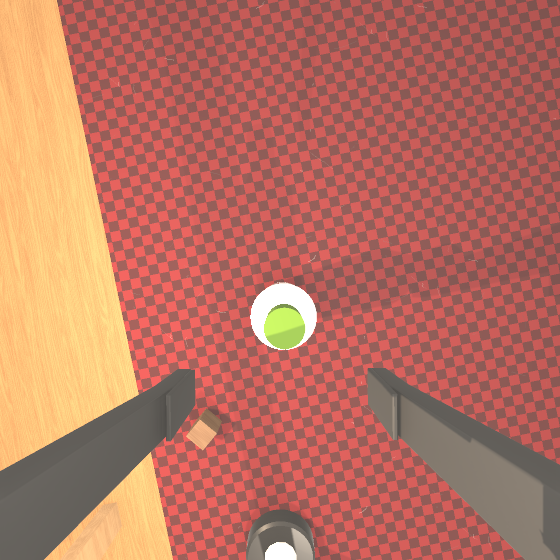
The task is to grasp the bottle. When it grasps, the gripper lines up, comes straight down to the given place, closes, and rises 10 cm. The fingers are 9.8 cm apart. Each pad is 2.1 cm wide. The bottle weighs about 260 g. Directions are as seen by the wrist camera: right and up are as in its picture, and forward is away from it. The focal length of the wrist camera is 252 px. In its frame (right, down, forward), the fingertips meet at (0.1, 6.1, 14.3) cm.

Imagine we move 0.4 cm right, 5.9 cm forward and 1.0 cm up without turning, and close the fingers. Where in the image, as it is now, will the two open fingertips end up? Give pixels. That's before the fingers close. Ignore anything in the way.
(224, 344) and (346, 343)

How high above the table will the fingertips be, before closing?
14.1 cm

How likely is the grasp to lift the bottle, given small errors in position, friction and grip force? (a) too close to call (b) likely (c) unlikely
c

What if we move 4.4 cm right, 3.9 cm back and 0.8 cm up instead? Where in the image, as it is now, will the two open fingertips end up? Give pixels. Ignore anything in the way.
(271, 406) and (506, 404)

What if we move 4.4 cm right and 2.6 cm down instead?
(273, 432) and (445, 430)

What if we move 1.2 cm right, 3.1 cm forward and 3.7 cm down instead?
(227, 422) and (369, 421)

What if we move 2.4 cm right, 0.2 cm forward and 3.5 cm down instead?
(238, 446) and (408, 445)

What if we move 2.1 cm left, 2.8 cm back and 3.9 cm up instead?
(129, 327) and (343, 326)

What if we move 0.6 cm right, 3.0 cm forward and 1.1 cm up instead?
(218, 352) and (360, 351)

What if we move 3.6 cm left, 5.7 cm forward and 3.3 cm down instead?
(174, 398) and (297, 397)

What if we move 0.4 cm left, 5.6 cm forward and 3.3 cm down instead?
(213, 398) and (337, 398)
